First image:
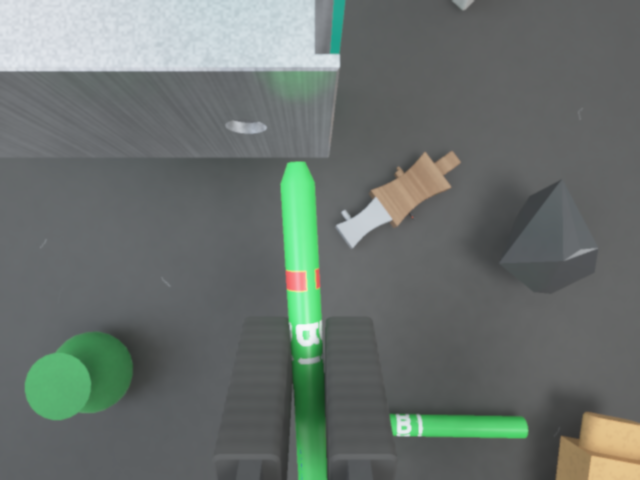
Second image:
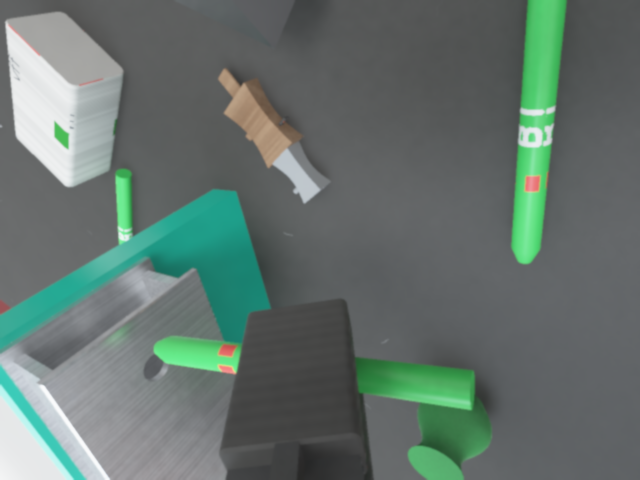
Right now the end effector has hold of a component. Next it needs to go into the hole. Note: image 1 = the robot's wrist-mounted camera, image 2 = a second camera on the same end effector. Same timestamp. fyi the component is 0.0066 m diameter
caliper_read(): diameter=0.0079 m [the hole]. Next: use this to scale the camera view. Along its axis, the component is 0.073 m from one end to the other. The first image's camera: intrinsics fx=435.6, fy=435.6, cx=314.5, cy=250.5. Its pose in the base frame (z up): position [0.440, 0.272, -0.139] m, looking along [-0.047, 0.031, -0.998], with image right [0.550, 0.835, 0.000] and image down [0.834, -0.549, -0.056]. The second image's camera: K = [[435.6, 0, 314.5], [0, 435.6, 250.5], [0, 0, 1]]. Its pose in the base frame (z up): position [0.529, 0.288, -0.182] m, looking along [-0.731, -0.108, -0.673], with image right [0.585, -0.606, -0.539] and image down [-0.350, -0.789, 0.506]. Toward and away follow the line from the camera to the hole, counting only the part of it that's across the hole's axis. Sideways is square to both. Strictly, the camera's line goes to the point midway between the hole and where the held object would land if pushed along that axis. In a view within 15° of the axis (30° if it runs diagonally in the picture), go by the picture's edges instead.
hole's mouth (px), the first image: [246, 126]
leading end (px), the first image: [296, 162]
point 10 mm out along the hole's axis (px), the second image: [180, 378]
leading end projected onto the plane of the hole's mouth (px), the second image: [141, 340]
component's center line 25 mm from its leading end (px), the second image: [242, 359]
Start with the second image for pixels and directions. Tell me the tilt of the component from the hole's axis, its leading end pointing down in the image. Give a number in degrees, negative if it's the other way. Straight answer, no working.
11
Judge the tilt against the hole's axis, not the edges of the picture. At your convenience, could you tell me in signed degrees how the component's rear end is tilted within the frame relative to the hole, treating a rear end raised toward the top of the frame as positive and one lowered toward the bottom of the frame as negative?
+11°
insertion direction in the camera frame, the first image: [0.00, -1.00, 0.06]
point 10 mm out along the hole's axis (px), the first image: [245, 177]
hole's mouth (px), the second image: [156, 367]
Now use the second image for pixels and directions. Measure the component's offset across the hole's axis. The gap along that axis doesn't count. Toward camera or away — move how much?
8.7 mm away from the camera.
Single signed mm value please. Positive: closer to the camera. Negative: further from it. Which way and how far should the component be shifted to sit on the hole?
-8.7
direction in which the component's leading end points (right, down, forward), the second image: [-0.90, 0.00, 0.44]
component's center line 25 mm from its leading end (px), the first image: [303, 289]
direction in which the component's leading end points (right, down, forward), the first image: [-0.05, -0.99, -0.13]
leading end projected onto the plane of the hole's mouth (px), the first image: [296, 126]
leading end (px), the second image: [159, 347]
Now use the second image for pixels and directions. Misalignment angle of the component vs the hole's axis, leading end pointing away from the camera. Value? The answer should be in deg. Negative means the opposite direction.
-3
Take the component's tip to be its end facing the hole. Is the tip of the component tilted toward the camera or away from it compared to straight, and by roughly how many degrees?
Toward the camera, 3°
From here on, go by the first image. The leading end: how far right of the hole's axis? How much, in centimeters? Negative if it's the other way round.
0.97
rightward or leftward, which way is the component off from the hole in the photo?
rightward
